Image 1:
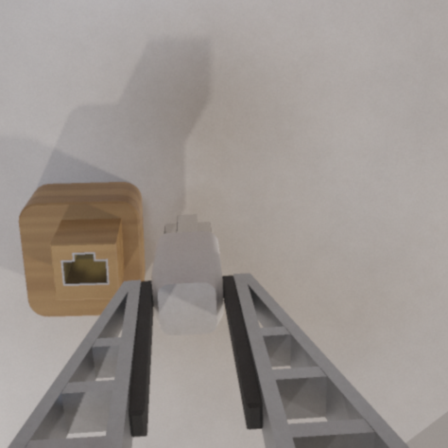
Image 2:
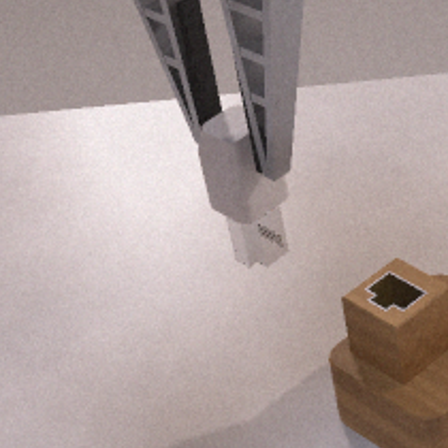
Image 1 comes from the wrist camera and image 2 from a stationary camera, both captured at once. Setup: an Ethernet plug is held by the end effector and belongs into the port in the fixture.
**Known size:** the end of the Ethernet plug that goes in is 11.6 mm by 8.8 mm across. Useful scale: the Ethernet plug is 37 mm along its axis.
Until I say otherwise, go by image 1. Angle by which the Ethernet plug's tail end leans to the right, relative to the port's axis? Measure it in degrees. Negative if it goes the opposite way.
-2.4
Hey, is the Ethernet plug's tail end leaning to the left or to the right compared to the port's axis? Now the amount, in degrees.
2.4° left
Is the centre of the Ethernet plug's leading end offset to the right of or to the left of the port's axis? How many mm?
26.0 mm right
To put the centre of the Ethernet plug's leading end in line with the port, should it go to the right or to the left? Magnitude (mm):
26.0 mm left
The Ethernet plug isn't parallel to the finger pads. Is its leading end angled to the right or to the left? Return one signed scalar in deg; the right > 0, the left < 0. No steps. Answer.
2.1
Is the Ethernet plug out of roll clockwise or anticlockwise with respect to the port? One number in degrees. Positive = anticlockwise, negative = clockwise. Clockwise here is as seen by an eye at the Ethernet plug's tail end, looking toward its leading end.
2.4
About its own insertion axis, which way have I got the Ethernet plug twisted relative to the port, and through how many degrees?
Counterclockwise, through 2.4 degrees.
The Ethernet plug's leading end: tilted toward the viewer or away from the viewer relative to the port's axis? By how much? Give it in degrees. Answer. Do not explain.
1.5° away
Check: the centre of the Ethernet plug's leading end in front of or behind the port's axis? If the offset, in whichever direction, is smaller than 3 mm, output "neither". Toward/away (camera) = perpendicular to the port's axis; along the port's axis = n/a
in front
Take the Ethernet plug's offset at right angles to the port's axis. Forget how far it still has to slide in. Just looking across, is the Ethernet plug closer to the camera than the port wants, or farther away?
closer
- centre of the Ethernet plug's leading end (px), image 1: [188, 234]
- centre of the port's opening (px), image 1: [85, 272]
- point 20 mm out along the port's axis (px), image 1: [73, 312]
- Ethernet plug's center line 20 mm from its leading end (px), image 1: [188, 269]
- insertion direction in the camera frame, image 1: [-0.02, -0.30, 0.95]
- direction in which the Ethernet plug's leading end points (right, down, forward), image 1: [0.02, -0.27, 0.96]
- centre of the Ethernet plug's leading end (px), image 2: [261, 250]
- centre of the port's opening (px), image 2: [396, 291]
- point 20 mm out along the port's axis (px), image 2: [385, 222]
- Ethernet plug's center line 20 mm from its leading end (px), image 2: [246, 183]
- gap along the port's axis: 7.9 mm
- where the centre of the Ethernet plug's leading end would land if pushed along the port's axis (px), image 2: [266, 277]
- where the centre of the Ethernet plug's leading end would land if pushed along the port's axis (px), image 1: [187, 222]
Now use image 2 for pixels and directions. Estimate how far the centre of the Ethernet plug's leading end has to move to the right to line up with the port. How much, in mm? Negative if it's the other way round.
28.3
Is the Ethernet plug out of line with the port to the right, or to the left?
left
